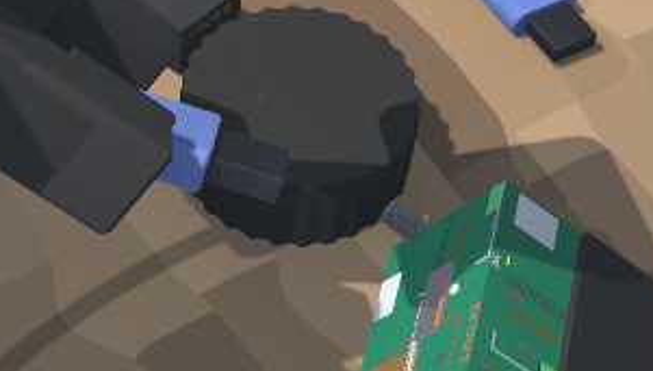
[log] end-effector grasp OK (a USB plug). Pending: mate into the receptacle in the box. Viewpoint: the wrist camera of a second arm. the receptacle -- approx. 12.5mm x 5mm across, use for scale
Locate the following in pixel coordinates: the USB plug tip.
[283, 176]
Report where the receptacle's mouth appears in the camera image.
[434, 301]
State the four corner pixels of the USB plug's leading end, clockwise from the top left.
[290, 149], [284, 180], [275, 205], [281, 173]
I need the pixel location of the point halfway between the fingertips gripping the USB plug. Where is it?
[142, 124]
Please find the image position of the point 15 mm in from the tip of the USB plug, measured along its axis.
[192, 148]
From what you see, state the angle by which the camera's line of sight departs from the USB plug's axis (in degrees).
87 deg
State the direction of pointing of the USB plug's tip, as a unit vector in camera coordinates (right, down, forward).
[0.95, 0.30, 0.06]
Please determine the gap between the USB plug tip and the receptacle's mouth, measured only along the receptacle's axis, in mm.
33.7 mm
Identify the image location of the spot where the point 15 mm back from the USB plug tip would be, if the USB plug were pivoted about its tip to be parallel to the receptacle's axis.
[207, 125]
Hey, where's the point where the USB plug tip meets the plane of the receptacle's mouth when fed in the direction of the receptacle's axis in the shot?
[443, 285]
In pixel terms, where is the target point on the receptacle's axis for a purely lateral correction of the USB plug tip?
[273, 193]
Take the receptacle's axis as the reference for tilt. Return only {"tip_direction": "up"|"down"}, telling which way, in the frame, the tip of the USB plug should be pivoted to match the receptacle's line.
{"tip_direction": "down"}
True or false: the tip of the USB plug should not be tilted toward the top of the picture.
True
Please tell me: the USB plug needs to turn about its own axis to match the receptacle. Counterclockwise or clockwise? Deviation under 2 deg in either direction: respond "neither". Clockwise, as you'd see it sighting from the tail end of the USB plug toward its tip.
Clockwise
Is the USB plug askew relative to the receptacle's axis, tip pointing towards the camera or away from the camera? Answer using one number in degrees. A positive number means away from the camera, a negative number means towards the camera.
-16
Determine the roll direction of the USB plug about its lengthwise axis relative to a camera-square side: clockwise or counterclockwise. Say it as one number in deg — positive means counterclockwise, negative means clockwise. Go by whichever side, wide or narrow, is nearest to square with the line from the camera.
-25
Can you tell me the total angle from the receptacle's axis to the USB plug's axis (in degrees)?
23 deg
